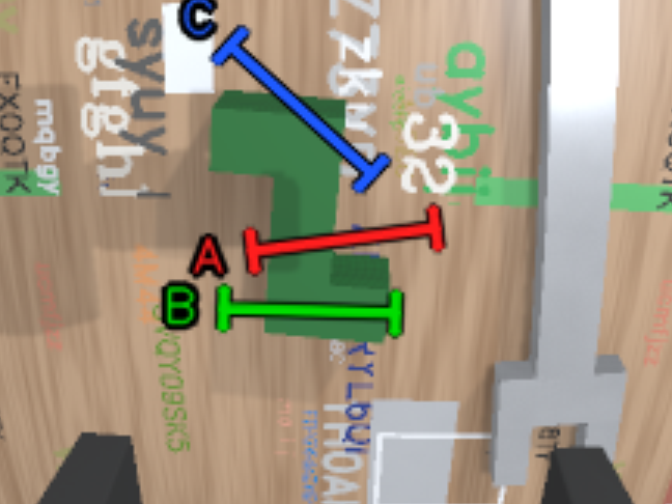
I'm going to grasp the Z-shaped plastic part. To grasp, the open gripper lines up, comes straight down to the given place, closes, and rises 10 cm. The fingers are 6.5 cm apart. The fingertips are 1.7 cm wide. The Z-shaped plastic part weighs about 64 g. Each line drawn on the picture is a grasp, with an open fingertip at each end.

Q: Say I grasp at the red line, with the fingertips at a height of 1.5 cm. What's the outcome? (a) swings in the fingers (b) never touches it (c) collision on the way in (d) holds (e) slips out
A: d
